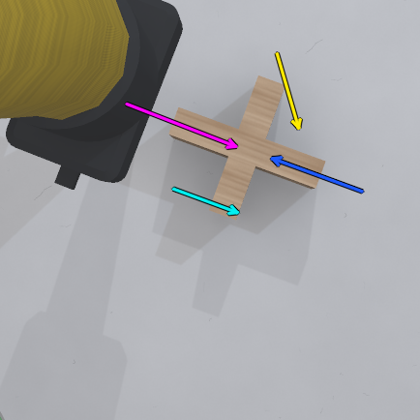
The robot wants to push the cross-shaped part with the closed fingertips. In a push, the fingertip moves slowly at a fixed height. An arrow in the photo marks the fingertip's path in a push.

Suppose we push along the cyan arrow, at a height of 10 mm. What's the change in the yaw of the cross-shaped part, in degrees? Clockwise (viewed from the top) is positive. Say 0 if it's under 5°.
-29
